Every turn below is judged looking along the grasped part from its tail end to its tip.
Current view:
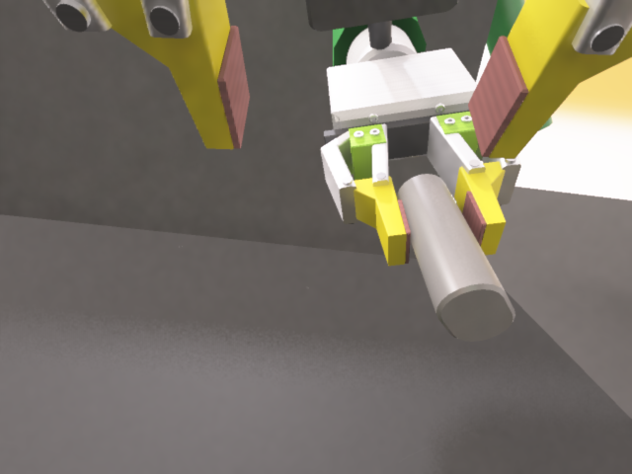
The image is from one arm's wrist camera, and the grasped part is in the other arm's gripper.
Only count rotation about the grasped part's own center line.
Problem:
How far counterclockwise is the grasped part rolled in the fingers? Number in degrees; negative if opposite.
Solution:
-26

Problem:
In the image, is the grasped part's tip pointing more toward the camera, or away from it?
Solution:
toward

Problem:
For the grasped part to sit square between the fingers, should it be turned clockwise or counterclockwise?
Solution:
counterclockwise
